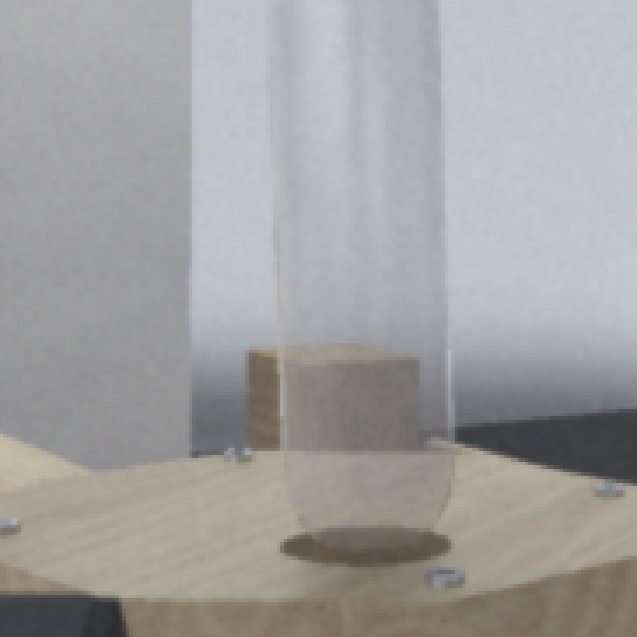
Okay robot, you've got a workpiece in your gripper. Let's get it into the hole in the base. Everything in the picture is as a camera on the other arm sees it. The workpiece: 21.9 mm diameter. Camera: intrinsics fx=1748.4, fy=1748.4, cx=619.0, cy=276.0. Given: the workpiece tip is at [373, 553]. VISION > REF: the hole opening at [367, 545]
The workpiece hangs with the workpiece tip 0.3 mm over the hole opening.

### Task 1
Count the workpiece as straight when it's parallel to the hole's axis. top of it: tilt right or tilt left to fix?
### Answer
right
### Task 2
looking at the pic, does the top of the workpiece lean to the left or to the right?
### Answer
left
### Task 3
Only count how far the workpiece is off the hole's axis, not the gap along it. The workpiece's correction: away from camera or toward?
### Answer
Away from the camera.
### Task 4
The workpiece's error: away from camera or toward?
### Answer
Toward the camera.
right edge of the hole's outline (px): [453, 544]
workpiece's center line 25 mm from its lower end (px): [365, 362]
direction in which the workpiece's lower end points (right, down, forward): [0.03, 1.00, 0.09]
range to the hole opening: 23.7 cm
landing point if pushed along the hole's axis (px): [372, 555]
